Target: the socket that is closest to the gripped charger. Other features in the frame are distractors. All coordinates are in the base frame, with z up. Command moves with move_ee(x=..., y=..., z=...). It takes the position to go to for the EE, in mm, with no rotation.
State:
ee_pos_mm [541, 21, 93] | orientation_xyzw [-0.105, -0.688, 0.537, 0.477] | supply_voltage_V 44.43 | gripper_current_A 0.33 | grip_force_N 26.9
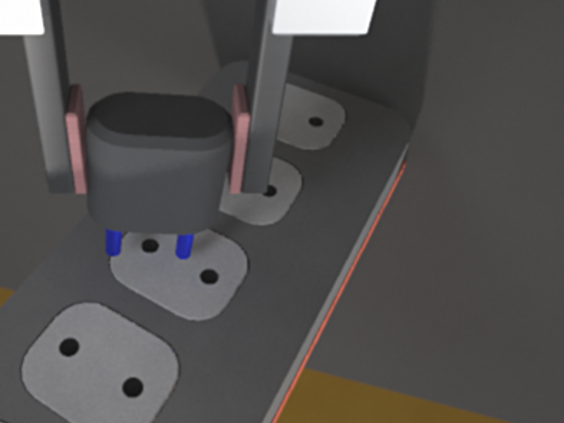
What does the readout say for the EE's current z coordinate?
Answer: 93 mm
